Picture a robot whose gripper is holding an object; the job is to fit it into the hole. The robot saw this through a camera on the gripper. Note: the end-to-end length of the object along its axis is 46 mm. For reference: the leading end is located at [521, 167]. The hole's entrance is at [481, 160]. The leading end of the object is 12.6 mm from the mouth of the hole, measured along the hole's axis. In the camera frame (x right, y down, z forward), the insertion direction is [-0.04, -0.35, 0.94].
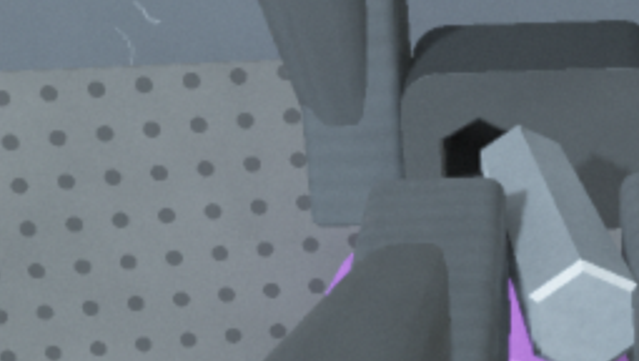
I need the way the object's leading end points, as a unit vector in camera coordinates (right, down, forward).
[-0.15, -0.18, 0.97]
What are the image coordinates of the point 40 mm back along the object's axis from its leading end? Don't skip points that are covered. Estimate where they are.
[574, 294]
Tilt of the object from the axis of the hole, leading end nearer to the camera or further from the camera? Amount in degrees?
further, 10°
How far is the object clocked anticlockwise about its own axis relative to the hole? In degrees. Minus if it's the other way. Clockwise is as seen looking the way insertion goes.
+2
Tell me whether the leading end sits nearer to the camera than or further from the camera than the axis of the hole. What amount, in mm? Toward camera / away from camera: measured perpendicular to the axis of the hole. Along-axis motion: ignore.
nearer, 4.9 mm
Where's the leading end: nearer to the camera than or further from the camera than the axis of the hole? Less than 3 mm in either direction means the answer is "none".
nearer
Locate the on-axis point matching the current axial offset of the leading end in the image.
[476, 210]
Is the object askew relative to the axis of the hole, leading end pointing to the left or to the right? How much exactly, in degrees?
left, 6°
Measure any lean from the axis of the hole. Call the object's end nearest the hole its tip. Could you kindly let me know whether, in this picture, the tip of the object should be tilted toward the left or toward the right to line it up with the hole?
The tip should be tilted toward the right.
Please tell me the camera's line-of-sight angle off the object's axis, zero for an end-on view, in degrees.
14°
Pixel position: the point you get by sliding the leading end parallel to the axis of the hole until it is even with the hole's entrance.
[522, 119]
